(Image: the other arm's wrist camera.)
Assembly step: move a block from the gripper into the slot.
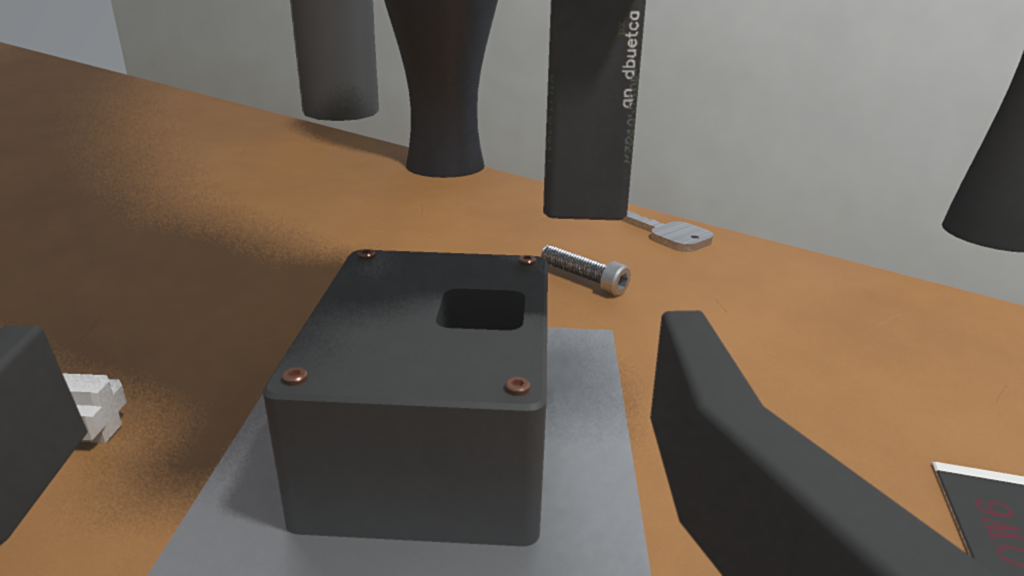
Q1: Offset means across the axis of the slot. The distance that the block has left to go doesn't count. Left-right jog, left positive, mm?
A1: 21.7 mm
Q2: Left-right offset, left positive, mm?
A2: -21.7 mm
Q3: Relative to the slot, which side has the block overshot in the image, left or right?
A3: Right
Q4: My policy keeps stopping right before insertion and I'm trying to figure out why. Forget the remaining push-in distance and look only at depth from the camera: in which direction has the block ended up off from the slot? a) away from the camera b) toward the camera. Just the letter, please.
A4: a
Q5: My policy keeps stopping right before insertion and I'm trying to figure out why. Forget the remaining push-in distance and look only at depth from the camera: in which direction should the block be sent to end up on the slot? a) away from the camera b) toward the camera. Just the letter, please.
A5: b
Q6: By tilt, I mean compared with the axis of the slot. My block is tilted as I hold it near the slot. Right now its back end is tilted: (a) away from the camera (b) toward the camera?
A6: a
